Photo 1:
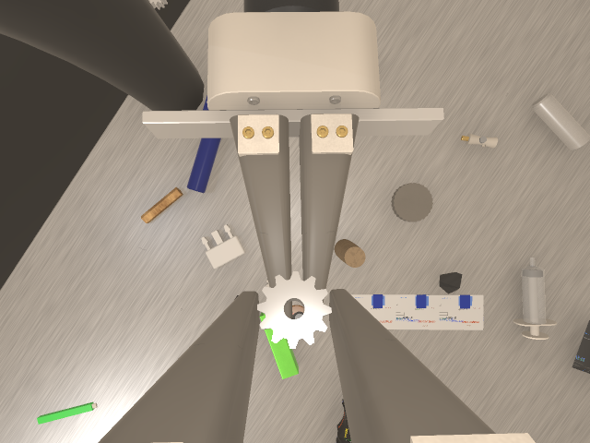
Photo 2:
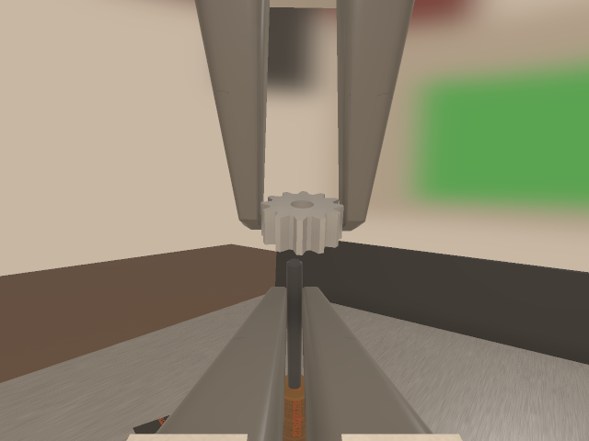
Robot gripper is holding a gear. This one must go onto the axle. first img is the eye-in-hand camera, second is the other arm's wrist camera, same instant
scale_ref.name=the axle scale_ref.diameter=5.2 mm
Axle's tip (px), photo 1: (299, 318)
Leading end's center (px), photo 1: (294, 310)
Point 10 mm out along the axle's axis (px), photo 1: (300, 318)
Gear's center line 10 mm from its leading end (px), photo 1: (294, 308)
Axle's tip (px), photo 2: (294, 261)
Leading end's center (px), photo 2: (301, 236)
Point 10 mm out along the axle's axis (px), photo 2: (294, 232)
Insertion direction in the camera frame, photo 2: [0.00, 0.94, 0.35]
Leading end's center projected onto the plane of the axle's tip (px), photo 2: (301, 265)
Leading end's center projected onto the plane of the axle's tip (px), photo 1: (293, 311)

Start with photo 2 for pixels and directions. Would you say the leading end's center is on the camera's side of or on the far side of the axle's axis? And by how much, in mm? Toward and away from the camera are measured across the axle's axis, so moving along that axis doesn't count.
Camera's side, 2.8 mm

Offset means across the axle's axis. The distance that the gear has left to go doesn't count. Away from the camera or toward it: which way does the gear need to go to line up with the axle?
away

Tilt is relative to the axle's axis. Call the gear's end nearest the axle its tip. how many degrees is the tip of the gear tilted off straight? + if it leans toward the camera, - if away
-3°

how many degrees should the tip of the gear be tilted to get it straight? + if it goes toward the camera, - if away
+3°

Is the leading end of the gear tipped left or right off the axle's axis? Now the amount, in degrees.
Left, 1°

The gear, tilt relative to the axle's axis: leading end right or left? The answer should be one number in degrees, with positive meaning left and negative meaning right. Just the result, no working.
1

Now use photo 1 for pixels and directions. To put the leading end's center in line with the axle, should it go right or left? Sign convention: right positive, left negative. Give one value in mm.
2.2

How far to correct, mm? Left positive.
-2.2 mm
